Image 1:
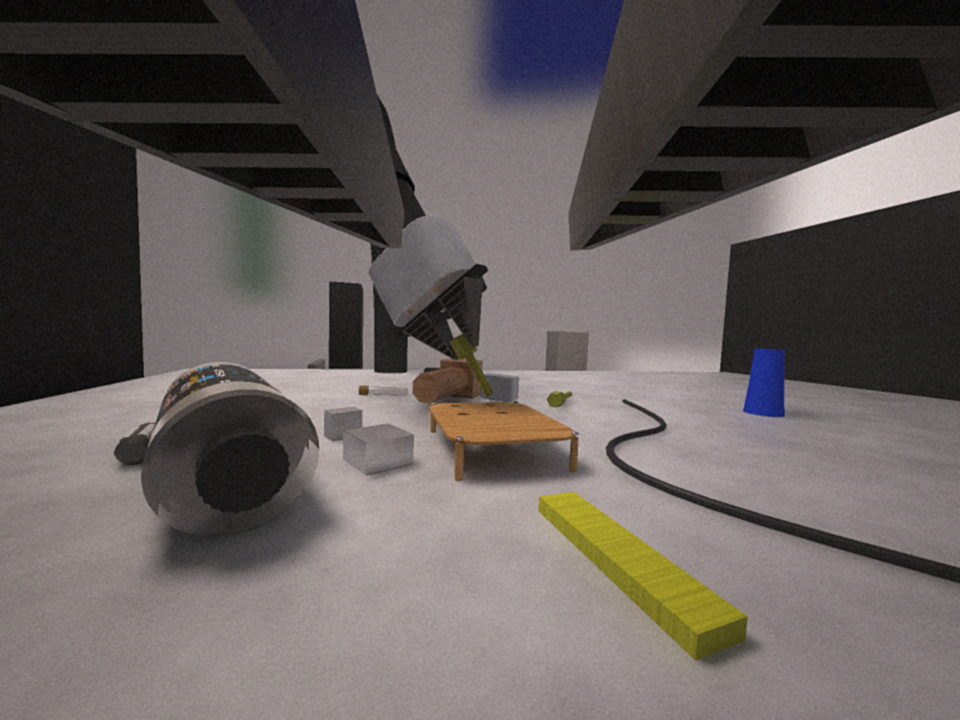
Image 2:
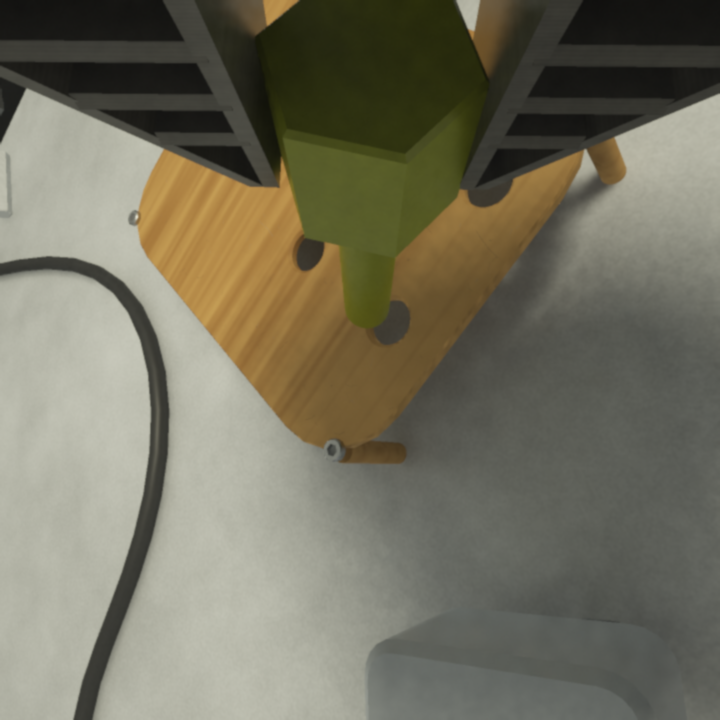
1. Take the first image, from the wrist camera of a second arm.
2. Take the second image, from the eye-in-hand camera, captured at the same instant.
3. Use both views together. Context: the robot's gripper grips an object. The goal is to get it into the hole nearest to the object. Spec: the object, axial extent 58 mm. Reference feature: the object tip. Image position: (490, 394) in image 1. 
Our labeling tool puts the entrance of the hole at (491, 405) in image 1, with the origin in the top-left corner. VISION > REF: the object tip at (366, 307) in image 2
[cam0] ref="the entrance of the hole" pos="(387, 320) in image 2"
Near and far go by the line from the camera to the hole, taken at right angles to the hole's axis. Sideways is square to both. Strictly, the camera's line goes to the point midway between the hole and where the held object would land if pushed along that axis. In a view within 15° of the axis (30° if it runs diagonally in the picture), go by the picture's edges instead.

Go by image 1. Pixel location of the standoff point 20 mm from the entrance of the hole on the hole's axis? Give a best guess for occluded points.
(492, 382)

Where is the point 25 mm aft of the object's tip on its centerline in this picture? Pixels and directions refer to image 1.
(476, 369)

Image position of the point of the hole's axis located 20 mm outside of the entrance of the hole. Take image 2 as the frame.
(324, 294)

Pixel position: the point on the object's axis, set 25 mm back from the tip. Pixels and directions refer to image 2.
(367, 244)

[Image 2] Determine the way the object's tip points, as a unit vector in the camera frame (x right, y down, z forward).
[0.01, 0.25, 0.97]

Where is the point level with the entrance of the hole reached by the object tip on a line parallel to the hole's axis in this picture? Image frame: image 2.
(392, 318)

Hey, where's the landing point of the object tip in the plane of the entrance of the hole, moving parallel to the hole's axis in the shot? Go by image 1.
(489, 405)

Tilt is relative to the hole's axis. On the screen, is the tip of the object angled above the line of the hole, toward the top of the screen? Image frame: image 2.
No

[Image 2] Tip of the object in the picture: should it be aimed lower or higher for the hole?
higher

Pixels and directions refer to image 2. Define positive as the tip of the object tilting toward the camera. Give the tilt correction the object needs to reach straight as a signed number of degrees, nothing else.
29

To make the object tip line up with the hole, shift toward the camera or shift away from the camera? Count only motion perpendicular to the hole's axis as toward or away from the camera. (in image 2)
away
